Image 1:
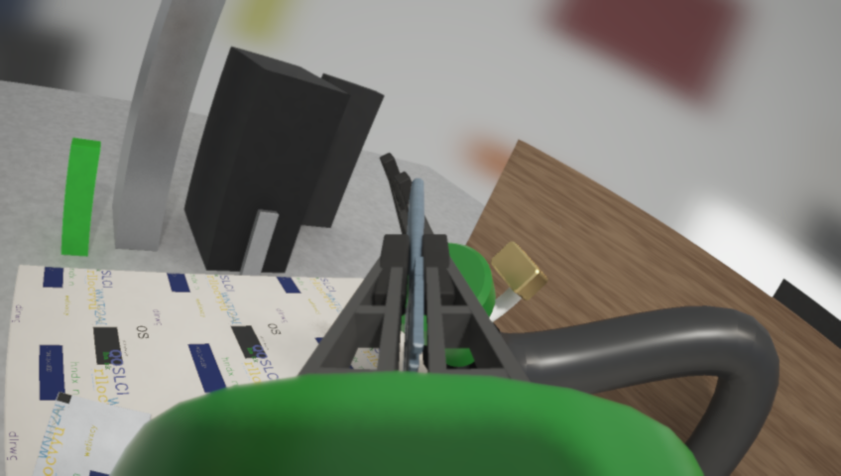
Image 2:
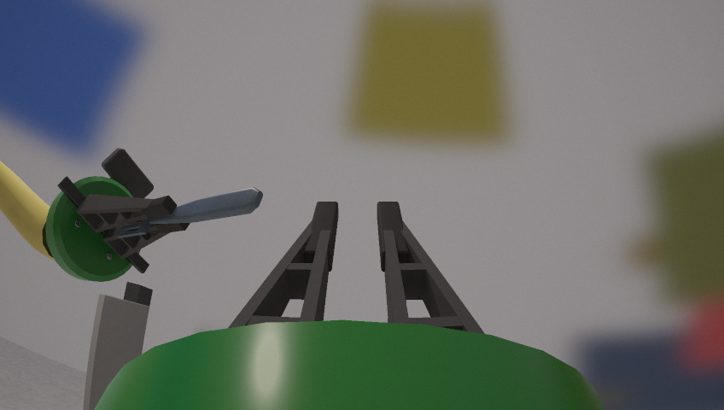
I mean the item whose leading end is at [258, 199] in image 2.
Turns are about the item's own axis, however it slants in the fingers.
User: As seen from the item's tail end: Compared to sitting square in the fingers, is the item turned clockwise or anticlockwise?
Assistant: Clockwise

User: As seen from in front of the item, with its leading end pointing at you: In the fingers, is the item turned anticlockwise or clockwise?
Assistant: Anticlockwise

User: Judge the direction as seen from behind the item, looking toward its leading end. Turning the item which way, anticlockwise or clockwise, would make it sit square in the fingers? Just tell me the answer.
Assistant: Anticlockwise

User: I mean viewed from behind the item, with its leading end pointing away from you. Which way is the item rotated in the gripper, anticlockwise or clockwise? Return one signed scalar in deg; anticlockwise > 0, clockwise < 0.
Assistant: -9
